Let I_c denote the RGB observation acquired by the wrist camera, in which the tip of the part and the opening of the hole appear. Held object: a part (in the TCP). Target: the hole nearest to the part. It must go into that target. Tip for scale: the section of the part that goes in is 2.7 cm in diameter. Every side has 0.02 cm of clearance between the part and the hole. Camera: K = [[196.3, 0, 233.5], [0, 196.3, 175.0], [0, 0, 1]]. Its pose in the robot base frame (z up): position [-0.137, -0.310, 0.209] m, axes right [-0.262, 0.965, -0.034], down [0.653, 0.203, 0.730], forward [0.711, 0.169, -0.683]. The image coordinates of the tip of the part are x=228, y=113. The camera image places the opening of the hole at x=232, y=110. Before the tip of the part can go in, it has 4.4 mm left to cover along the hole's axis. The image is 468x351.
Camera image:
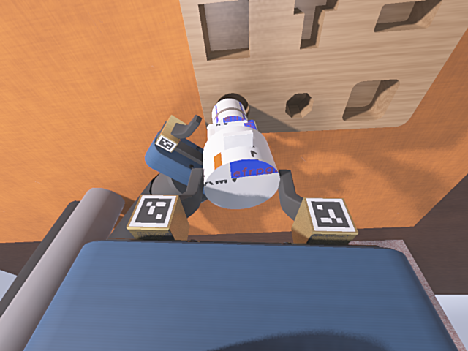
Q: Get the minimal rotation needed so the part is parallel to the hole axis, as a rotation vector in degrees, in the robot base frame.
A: [8, 2, 0]
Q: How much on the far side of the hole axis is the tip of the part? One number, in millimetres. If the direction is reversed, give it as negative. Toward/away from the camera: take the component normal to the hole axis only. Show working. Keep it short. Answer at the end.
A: Tip at x=228, y=113, hole at x=232, y=110
Gap along the axis ≈ 4.4 mm
Pushed straight in, it lands at x=228, y=111
Its miss has a component of 1.5 px away from the camera
Scale that way ≈ 1.1 px/mm
Offset = 1.5 / 1.1 = 1.4 mm
=> +1.4
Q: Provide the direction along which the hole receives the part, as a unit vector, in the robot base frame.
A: [0.00, 0.00, -1.00]
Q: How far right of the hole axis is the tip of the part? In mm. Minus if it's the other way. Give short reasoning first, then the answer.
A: Tip at x=228, y=113, hole at x=232, y=110
Gap along the axis ≈ 4.4 mm
Pushed straight in, it lands at x=228, y=111
Its miss has a component of 3.9 px left
Scale that way ≈ 1.19 px/mm
Offset = 3.9 / 1.19 = 3.3 mm
=> -3.3
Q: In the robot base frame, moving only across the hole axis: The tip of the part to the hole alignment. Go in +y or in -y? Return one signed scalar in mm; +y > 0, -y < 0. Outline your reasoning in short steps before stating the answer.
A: Move right ≈ 3.3 mm, along [-0.17, 0.99, 0.00]
Move away from the camera ≈ -1.4 mm, along [0.99, 0.17, 0.00]
y: 3.3 × 0.99 + -1.4 × 0.17 = 3.0 mm
=> +3.0
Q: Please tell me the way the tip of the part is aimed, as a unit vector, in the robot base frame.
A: [0.04, -0.14, -0.99]
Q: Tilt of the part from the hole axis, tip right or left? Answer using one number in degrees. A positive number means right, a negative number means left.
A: -8
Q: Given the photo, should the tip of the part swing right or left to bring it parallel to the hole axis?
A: Right
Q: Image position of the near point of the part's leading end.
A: x=229, y=98
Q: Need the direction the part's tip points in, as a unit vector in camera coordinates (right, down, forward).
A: [-0.11, -0.72, 0.68]
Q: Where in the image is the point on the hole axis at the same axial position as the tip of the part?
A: x=232, y=112
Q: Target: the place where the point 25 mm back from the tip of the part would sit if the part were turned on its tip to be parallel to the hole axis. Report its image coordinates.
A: x=226, y=131
